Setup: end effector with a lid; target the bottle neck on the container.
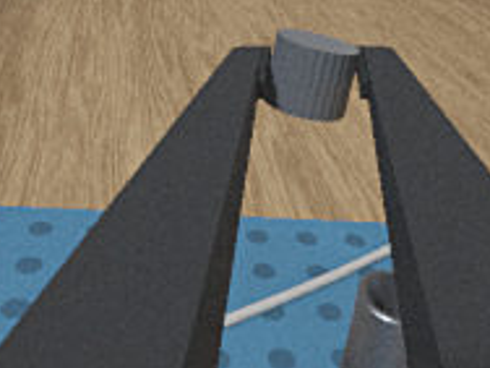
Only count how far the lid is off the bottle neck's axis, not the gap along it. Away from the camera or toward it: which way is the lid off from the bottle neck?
away
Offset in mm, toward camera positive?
-32.4 mm
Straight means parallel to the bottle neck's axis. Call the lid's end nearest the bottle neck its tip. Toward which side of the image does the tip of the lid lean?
Left
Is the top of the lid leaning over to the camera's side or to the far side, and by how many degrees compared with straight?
To the far side, 7 degrees.
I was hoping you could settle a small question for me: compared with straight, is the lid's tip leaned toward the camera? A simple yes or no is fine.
Yes
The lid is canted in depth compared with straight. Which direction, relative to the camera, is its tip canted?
Toward the camera
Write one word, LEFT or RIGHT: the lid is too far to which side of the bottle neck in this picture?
LEFT
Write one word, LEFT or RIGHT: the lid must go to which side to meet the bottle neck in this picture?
RIGHT
